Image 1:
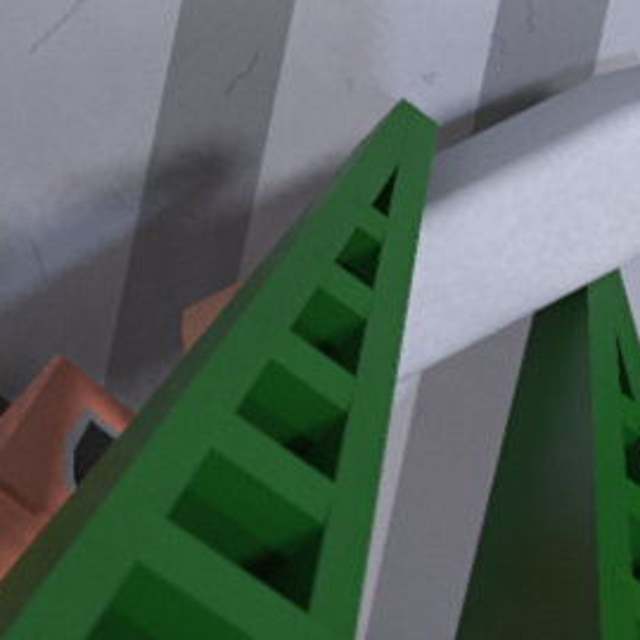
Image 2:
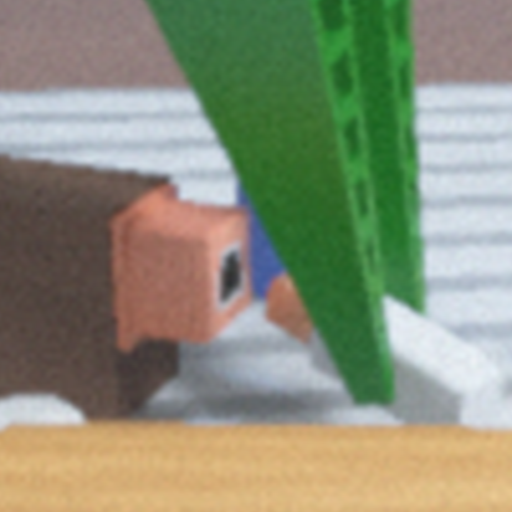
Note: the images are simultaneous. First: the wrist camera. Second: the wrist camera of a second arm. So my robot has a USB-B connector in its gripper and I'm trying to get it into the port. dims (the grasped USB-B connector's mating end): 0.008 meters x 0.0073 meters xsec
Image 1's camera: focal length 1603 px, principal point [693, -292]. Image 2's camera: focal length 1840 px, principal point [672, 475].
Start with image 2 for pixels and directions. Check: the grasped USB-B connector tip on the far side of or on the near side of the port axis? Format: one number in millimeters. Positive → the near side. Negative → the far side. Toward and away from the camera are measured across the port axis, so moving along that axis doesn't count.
-1.1

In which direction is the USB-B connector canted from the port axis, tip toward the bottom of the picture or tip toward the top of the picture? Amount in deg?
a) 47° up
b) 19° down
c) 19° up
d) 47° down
c

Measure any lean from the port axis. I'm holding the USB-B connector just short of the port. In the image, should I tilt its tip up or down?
Down

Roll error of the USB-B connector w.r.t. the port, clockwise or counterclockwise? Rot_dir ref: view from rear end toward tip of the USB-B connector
counterclockwise

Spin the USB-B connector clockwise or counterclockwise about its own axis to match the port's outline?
clockwise

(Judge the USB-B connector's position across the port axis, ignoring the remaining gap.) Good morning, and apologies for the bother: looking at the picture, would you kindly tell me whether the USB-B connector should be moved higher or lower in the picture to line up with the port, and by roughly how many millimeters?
Higher, by 1.8 mm

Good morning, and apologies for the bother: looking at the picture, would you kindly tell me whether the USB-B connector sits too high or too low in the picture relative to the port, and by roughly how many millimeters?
Too low, by 1.8 mm

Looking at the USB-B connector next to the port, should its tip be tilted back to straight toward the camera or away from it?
Its tip should be tilted back toward the camera.

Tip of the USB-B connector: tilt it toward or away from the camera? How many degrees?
Toward, 20°
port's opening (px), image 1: [119, 480]
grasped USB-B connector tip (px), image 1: [201, 375]
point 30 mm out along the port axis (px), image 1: [387, 181]
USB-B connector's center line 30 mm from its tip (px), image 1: [557, 193]
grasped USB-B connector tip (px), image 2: [283, 292]
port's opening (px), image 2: [229, 274]
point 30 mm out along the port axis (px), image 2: [407, 297]
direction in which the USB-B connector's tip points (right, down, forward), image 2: [-0.79, -0.46, 0.40]
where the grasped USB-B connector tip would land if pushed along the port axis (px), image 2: [231, 286]
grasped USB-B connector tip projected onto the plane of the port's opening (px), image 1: [123, 462]
